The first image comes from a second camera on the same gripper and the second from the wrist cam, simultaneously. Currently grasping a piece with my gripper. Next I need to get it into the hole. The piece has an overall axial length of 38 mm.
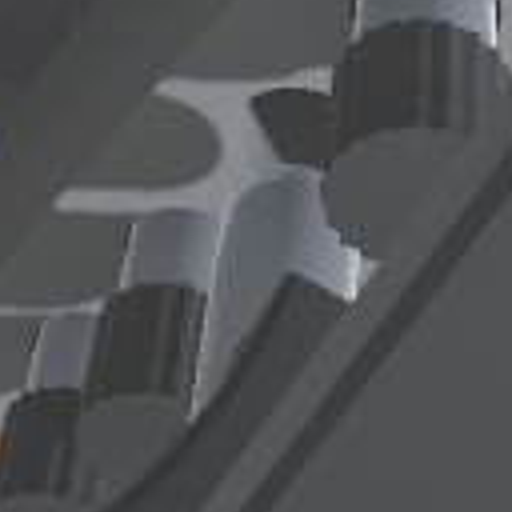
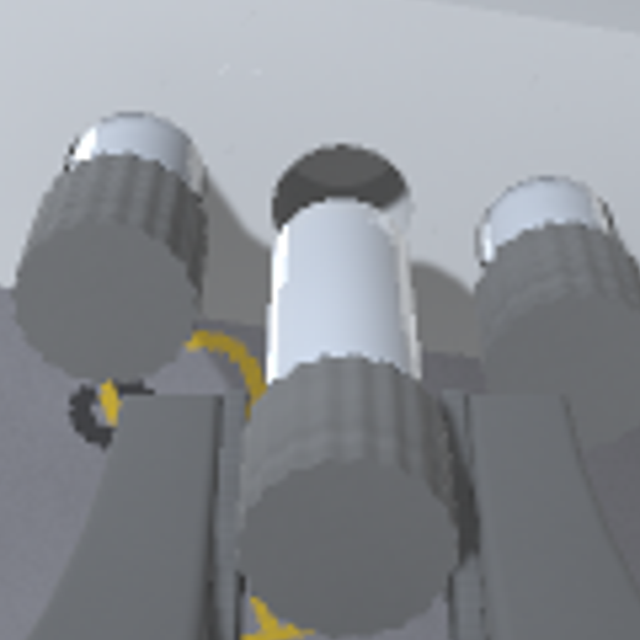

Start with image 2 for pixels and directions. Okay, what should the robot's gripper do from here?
It's lined up and straight, so guide it straight in.
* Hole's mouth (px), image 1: [299, 143]
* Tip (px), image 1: [292, 210]
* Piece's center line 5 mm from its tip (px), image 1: [287, 255]
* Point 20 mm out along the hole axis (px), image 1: [280, 320]
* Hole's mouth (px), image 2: [342, 209]
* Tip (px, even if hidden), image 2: [340, 254]
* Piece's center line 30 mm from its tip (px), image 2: [345, 471]
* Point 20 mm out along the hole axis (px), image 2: [343, 328]
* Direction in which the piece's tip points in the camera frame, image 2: [0.00, -0.47, 0.89]
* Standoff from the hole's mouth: 8 mm
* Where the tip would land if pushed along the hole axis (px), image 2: [340, 209]
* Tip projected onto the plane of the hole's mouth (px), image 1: [300, 141]
